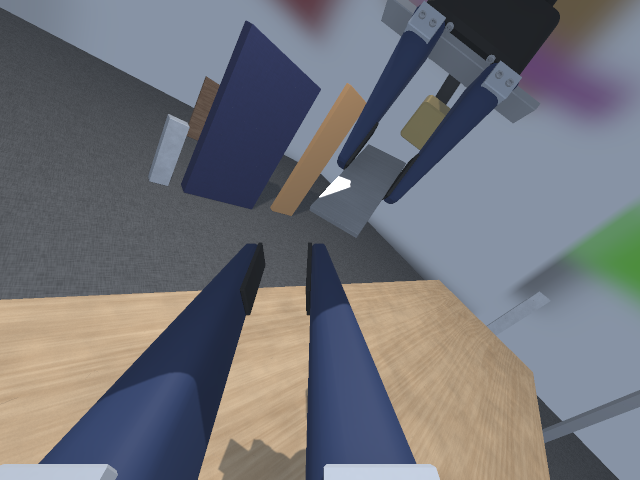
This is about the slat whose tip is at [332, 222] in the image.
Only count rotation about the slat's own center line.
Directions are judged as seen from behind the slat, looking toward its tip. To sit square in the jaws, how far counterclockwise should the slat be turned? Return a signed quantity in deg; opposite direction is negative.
12
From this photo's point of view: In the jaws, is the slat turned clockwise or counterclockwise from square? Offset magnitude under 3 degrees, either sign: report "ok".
counterclockwise
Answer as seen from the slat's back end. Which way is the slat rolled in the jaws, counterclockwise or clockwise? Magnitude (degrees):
12 degrees clockwise
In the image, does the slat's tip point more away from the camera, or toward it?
toward
